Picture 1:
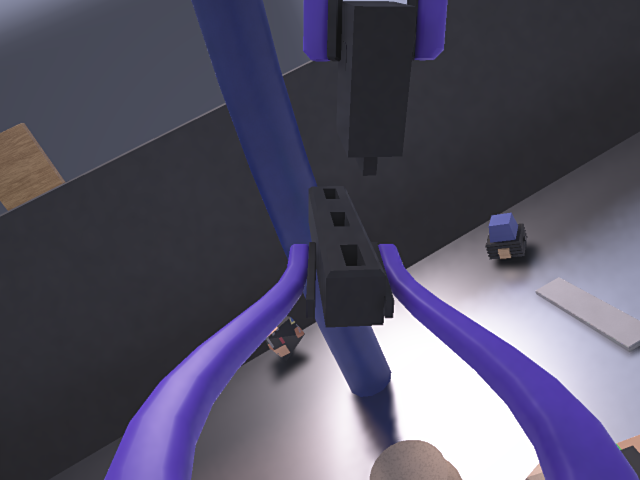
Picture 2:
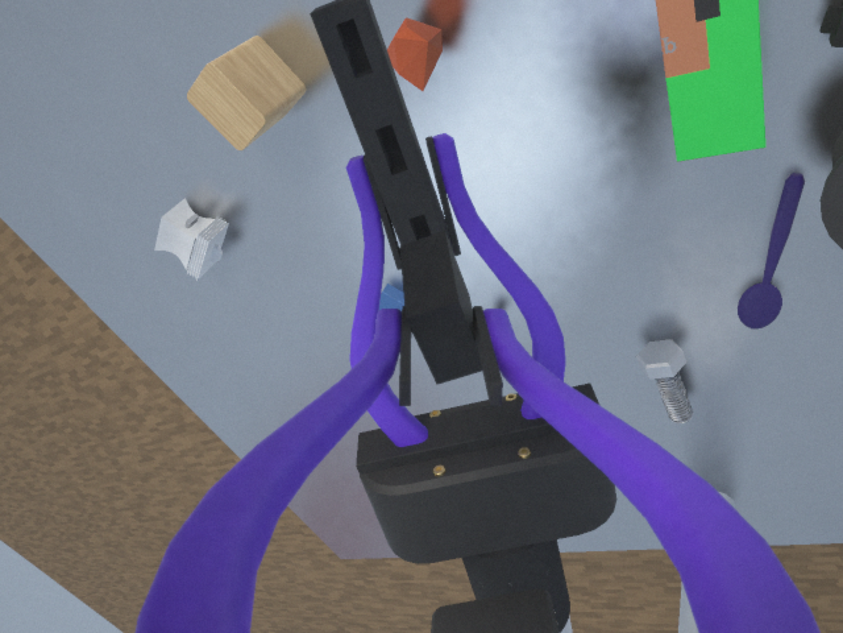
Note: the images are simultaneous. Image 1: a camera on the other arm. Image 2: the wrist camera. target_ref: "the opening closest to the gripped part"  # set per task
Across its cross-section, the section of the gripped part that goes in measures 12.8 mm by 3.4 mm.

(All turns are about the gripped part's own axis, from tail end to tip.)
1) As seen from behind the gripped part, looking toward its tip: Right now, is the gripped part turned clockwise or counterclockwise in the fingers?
Counterclockwise
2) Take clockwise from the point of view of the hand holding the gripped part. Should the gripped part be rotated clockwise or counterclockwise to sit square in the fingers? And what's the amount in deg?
Clockwise, 20°
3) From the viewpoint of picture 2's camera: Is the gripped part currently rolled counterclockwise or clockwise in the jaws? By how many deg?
Counterclockwise, 20°
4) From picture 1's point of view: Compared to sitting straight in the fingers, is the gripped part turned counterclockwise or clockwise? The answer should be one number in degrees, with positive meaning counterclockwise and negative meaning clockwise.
+20
